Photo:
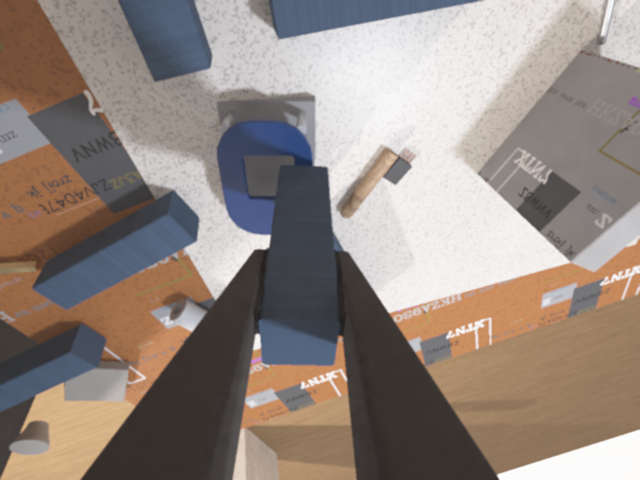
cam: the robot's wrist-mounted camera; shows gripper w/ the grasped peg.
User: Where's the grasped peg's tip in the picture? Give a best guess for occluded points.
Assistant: (303, 186)

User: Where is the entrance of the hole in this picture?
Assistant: (270, 178)

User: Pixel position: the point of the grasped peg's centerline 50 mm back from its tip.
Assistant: (301, 250)

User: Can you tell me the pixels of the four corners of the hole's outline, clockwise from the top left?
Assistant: (242, 156), (293, 156), (295, 199), (248, 199)

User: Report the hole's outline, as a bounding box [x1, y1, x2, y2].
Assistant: [242, 156, 295, 199]

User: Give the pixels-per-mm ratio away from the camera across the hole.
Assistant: 1.7

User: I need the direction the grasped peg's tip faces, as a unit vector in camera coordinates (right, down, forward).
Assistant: [0.00, -0.62, 0.79]

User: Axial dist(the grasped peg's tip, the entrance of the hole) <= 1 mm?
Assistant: Yes

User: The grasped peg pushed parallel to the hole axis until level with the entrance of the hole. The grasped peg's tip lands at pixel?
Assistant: (303, 186)

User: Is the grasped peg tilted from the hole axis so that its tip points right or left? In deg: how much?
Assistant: 0°

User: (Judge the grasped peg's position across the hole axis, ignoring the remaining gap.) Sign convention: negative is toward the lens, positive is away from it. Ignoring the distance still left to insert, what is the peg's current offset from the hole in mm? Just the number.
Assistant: 2.4

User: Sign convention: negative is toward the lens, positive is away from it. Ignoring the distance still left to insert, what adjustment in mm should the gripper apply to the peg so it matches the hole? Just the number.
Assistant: -2.4
